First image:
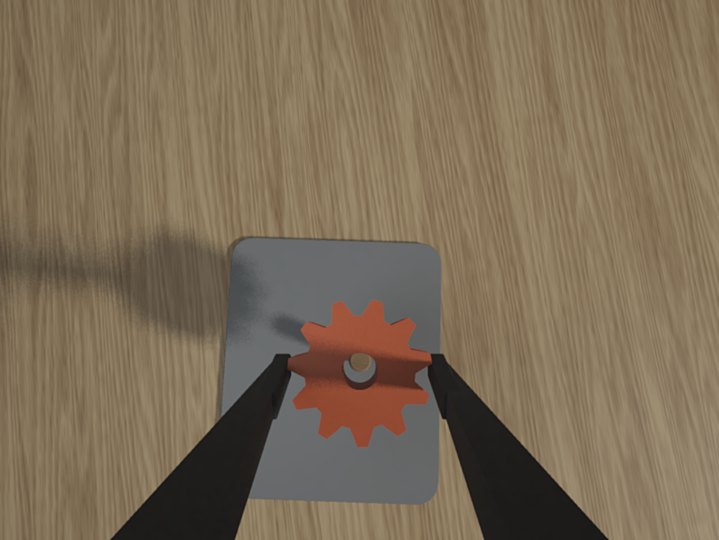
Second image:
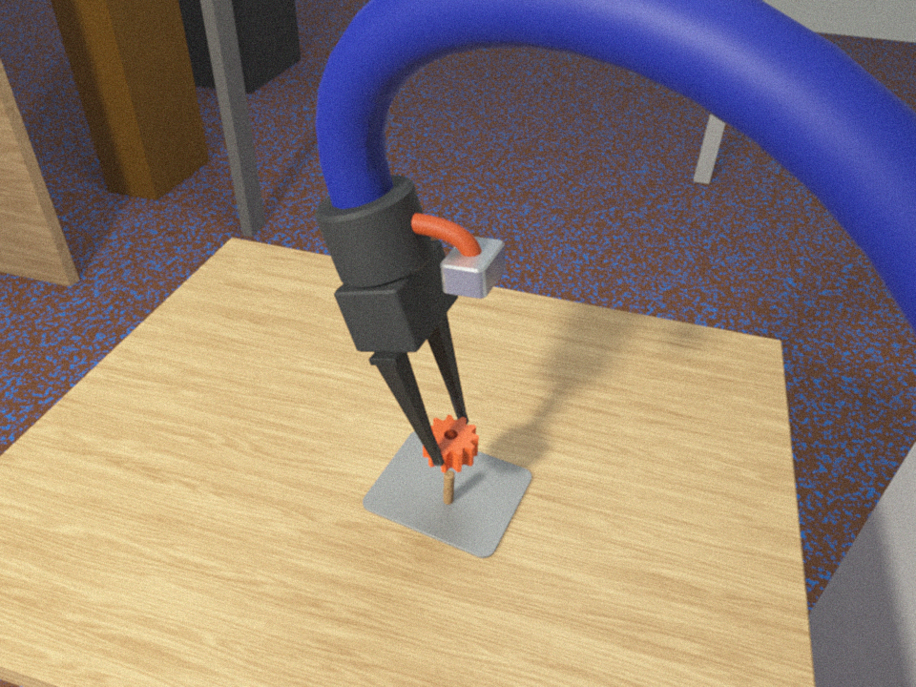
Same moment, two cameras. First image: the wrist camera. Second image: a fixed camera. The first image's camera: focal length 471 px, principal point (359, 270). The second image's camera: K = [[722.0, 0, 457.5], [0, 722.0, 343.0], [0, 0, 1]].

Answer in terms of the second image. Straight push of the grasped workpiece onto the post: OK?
Yes. It's lined up and straight, so slide it straight on.
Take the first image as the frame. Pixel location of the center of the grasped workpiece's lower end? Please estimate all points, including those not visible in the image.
(359, 366)
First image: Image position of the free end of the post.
(360, 360)
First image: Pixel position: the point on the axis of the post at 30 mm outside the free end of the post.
(360, 366)
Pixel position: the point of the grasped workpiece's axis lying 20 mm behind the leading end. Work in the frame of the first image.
(359, 371)
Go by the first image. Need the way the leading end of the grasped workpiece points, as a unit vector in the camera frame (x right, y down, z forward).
[0.00, 0.12, 0.99]
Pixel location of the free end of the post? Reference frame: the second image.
(449, 473)
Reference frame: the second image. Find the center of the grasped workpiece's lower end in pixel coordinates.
(450, 452)
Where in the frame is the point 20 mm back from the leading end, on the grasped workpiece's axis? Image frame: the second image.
(450, 435)
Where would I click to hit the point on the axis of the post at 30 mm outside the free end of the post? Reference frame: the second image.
(450, 450)
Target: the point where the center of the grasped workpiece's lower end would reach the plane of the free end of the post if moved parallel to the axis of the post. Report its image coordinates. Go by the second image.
(449, 473)
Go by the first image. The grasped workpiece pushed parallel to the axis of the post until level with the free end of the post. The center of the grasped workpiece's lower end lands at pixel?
(359, 360)
